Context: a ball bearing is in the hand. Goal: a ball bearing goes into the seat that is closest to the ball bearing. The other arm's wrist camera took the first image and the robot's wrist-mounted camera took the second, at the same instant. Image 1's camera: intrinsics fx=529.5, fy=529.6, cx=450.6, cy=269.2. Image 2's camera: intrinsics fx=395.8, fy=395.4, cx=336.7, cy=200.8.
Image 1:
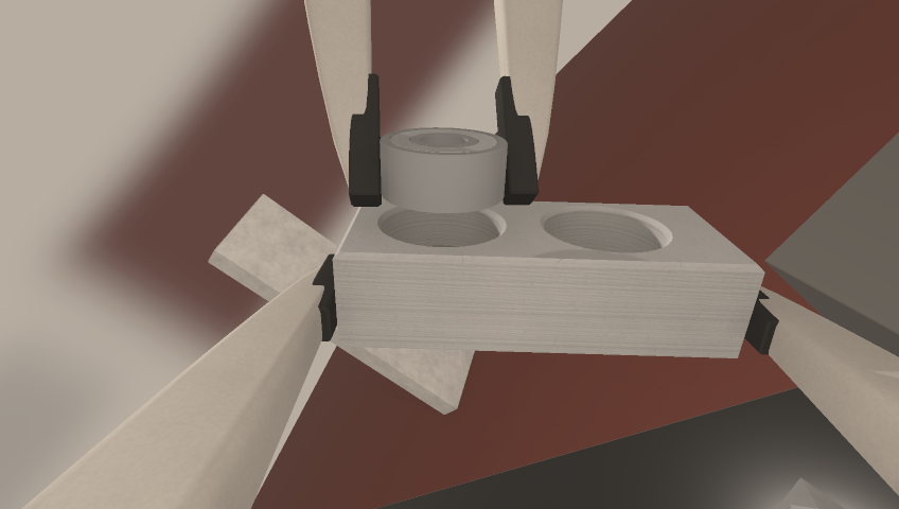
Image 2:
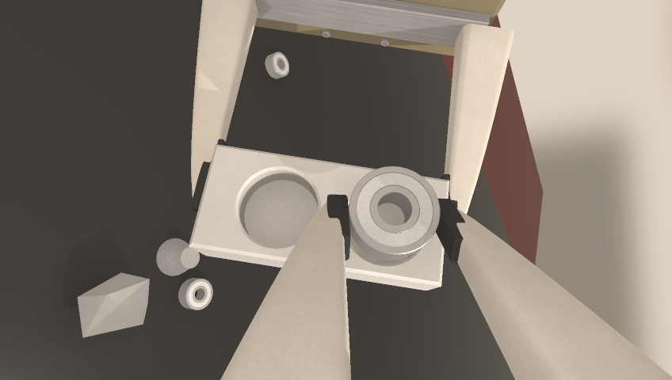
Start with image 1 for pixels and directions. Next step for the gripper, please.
It's lined up and straight, so push it straight in.
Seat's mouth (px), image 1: [442, 221]
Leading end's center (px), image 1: [442, 192]
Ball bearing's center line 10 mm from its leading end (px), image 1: [443, 155]
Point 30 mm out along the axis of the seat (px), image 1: [444, 108]
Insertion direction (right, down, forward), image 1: [-0.03, 0.90, 0.44]
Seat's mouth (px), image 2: [385, 223]
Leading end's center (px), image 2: [388, 218]
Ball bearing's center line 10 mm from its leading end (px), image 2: [392, 211]
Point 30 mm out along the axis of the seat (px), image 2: [398, 202]
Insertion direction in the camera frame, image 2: [-0.03, 0.28, 0.96]
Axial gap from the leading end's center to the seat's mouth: 8 mm
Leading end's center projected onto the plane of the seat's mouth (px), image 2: [385, 223]
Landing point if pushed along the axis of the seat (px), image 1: [442, 221]
